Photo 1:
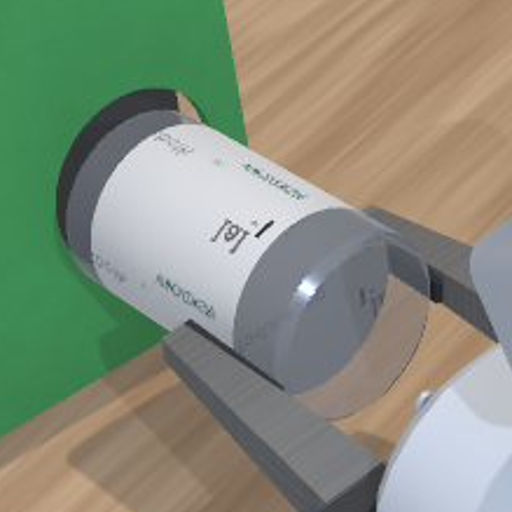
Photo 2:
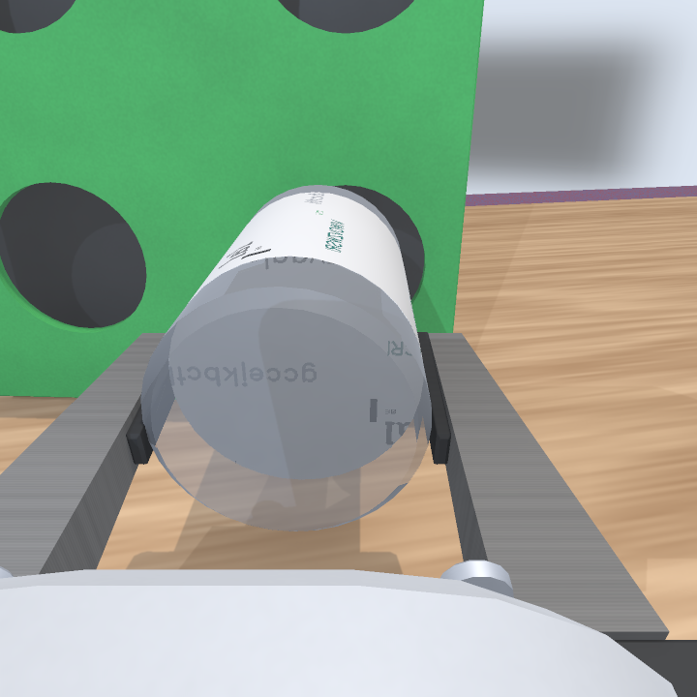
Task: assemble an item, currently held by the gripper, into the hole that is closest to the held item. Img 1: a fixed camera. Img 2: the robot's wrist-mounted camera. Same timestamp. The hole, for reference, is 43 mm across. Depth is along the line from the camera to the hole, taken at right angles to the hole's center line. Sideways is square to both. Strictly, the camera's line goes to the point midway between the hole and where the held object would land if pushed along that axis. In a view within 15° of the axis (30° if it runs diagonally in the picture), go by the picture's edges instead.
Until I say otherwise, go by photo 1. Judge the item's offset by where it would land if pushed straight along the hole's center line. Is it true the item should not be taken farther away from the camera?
No
